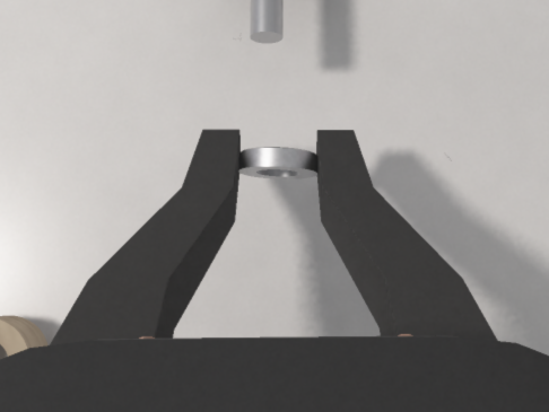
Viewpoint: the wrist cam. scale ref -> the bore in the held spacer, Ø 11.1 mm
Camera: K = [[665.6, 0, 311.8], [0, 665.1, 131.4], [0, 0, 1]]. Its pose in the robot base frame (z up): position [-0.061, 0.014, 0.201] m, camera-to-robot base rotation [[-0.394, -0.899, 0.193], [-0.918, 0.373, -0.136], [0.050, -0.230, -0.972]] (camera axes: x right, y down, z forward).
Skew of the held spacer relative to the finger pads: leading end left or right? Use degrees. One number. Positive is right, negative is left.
2
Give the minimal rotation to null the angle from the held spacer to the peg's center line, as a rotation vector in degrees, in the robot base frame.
[0, 1, 2]
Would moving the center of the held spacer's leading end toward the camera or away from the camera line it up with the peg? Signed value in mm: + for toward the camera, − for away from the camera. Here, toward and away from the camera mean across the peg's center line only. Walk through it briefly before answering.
Leading end at (278, 154), peg at (266, 37)
Gap along the axis ≈ 32.0 mm
Pushed straight on, it lands at (279, 36)
Its miss has a component of 1.2 px toward the camera
Scale that way ≈ 1.38 px/mm
Offset = 1.2 / 1.38 = 0.9 mm
=> -0.9
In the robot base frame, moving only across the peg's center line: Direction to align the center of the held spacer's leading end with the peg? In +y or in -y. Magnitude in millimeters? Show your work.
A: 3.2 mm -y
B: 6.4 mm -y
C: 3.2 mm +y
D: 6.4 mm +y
Move right ≈ -3.5 mm, along [-0.39, -0.92, -0.01]
Move away from the camera ≈ 0.9 mm, along [0.00, 0.01, -1.00]
y: -3.5 × -0.92 + 0.9 × 0.01 = 3.2 mm
=> C
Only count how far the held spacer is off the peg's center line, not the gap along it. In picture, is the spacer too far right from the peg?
Yes
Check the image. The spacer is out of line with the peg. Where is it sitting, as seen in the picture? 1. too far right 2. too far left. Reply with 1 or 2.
1
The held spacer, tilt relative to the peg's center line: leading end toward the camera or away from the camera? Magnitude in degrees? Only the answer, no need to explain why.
Toward, 1°
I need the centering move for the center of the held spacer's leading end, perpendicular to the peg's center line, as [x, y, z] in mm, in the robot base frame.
[1.4, 3.3, -0.8]
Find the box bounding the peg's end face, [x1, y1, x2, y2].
[250, 31, 282, 43]
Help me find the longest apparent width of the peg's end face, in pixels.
33 px
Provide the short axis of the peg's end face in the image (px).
12 px
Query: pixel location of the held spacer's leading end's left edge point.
(239, 152)
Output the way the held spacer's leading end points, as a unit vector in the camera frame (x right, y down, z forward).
[0.03, -0.97, 0.22]
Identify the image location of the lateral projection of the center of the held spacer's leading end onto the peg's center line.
(265, 155)
